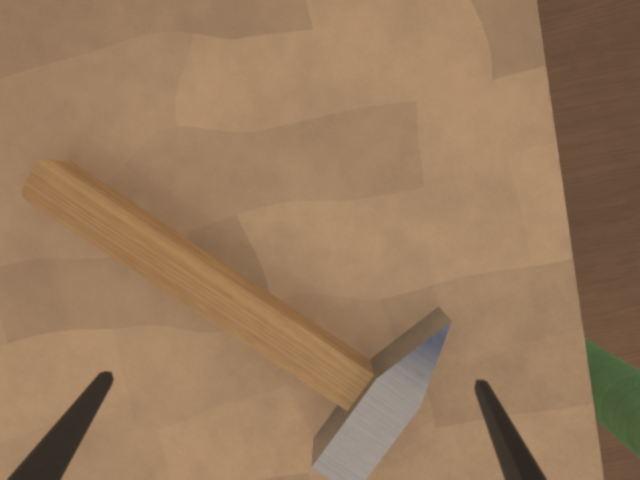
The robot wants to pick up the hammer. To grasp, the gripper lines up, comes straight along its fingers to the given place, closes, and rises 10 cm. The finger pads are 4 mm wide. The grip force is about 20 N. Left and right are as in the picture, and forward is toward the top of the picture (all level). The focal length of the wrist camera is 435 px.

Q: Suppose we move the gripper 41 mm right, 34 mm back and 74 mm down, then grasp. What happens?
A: The fingers miss it, and close on air.
